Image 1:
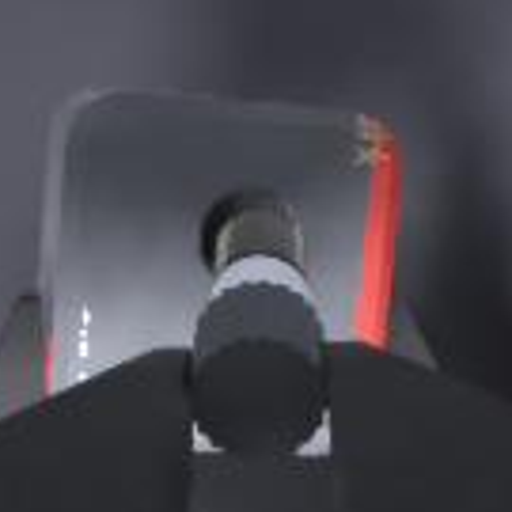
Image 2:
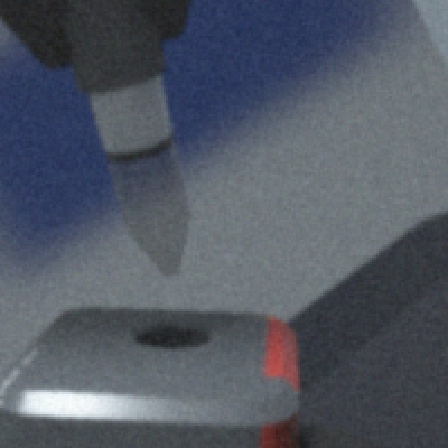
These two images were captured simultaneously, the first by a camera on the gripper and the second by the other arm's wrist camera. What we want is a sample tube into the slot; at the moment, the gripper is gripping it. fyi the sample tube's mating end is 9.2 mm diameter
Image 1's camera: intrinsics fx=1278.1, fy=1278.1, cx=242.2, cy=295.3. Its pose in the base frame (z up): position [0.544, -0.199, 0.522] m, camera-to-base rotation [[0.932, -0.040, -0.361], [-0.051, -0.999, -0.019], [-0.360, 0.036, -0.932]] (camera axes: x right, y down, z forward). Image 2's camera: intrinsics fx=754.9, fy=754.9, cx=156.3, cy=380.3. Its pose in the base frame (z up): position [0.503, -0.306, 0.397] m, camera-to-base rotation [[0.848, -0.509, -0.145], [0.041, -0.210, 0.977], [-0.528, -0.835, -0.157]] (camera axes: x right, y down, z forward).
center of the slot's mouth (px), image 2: [172, 335]
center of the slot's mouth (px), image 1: [248, 240]
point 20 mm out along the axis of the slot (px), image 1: [287, 265]
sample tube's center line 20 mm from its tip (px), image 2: [138, 140]
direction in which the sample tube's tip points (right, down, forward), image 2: [0.23, 0.79, 0.57]

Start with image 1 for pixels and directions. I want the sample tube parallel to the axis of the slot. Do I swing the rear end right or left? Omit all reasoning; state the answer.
right

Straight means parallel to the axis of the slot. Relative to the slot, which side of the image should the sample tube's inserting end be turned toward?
Left

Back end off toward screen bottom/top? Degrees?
Toward screen bottom, 15°

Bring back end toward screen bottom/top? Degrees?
Toward screen top, 15°

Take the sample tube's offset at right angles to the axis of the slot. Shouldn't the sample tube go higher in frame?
No

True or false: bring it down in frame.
True
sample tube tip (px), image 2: [171, 272]
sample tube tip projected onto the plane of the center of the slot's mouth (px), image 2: [171, 329]
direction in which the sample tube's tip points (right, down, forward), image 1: [0.02, -0.42, 0.91]
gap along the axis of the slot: 9 mm
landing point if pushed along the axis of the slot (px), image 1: [246, 212]
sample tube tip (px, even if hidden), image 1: [261, 221]
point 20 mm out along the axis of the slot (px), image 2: [172, 197]

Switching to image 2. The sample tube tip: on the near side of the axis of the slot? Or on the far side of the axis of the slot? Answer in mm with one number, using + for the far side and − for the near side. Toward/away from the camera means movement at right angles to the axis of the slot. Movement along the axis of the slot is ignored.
3

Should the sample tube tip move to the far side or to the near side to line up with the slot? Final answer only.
near side
